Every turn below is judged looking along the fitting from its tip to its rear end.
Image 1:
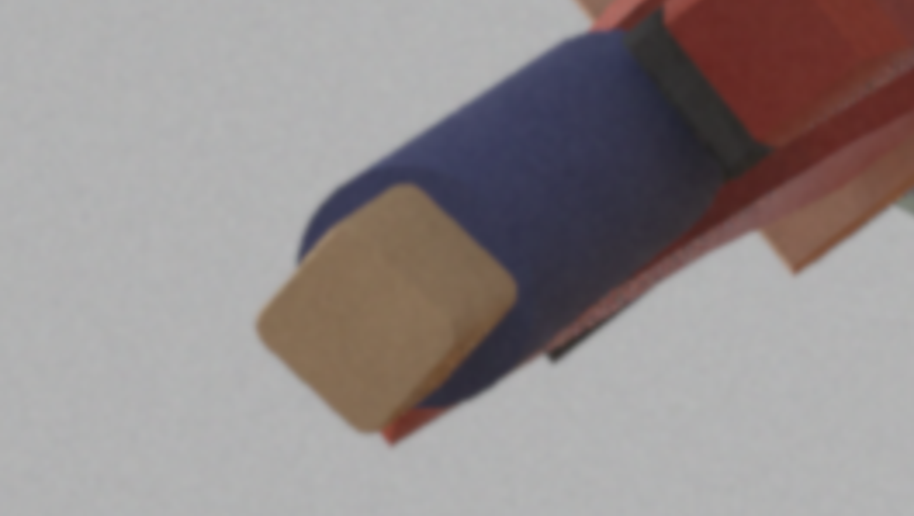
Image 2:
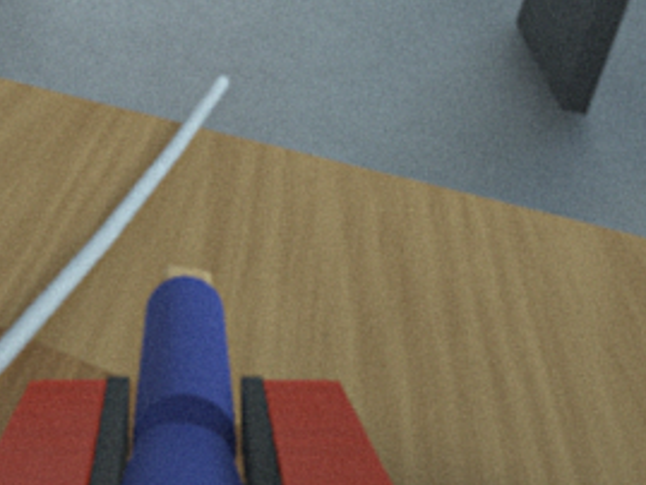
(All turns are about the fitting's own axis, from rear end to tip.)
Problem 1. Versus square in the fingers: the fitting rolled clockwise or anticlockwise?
Anticlockwise
